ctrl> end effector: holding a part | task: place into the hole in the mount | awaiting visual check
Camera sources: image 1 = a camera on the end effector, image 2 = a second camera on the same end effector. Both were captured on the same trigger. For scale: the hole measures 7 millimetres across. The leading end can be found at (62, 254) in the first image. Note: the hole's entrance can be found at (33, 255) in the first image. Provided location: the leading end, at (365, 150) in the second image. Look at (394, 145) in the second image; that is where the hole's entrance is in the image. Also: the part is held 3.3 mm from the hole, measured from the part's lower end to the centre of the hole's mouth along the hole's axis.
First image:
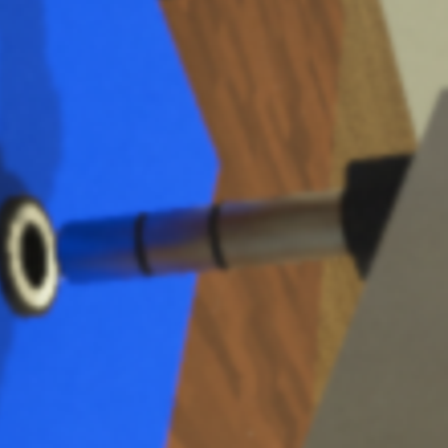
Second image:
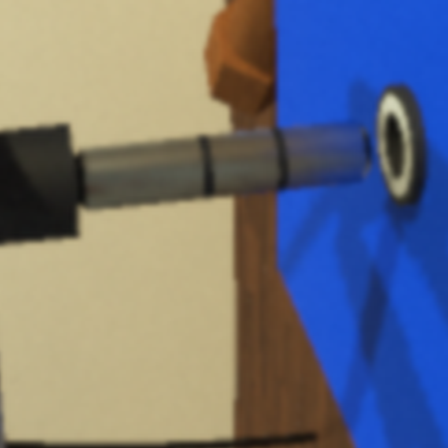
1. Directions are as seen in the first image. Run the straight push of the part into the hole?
Yes. It's lined up and straight, so push it straight in.
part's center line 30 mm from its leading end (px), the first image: (357, 220)
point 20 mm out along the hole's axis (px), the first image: (222, 235)
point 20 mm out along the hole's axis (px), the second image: (205, 164)
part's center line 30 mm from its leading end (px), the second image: (74, 180)
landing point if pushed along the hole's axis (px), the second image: (395, 147)
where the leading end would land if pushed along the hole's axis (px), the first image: (32, 257)
